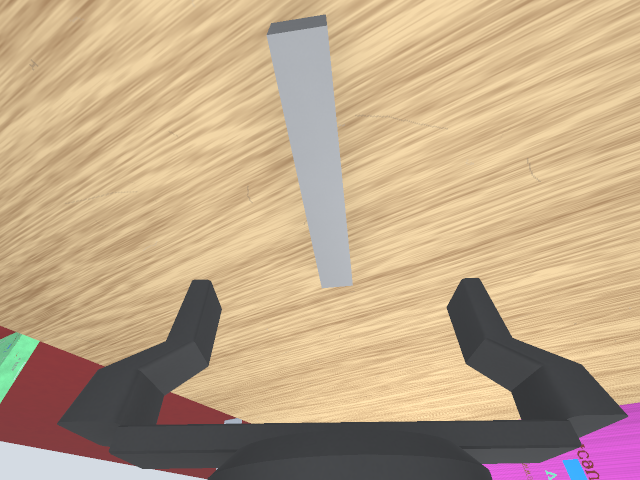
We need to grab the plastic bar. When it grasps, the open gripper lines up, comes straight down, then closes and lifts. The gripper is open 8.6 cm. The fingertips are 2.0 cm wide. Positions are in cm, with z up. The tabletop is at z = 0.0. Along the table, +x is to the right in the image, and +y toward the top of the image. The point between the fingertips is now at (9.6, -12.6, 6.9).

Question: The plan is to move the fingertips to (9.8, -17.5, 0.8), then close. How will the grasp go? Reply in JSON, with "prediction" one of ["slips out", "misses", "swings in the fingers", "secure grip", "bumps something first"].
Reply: {"prediction": "secure grip"}

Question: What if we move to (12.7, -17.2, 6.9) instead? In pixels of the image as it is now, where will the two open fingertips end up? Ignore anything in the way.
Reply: (304, 349) and (487, 348)

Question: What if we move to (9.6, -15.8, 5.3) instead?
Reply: (239, 305) and (422, 304)

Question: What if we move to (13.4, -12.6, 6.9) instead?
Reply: (320, 294) and (554, 293)

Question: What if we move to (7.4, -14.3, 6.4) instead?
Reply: (175, 309) and (384, 308)

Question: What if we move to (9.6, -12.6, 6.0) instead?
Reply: (222, 275) and (446, 274)

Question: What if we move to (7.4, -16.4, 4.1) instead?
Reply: (201, 292) and (369, 290)

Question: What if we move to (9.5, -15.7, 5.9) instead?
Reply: (234, 315) and (423, 313)

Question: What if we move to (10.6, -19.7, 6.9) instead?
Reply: (266, 373) and (430, 371)
